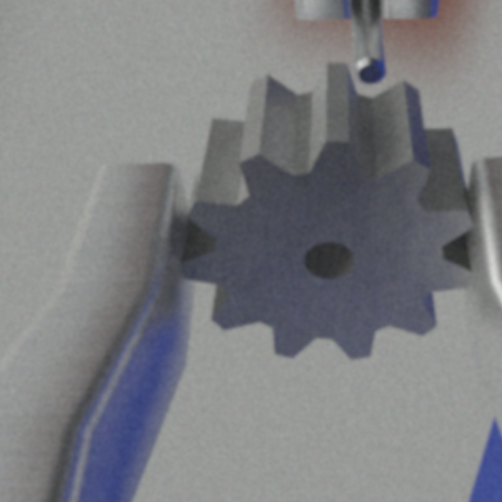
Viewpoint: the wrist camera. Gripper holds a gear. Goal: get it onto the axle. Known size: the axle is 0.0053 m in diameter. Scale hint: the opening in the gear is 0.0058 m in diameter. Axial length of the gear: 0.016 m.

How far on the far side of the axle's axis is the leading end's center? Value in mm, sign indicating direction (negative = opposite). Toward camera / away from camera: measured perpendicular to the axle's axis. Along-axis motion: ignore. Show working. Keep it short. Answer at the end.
Leading end at (329, 174), axle at (370, 74)
Gap along the axis ≈ 28.6 mm
Pushed straight on, it lands at (330, 59)
Its miss has a component of 15.5 px towards the camera
Scale that way ≈ 5.33 px/mm
Offset = 15.5 / 5.33 = 2.9 mm
Answer: -2.9
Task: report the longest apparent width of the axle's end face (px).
23
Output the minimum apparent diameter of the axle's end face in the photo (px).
19
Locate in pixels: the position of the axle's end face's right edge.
(381, 73)
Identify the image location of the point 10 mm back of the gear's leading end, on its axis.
(329, 226)
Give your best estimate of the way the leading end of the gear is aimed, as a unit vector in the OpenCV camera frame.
[-0.03, -0.52, 0.85]
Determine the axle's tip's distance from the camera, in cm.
14.4 cm
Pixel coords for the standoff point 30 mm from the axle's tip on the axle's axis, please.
(377, 197)
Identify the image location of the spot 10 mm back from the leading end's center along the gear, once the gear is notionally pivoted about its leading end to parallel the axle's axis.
(329, 226)
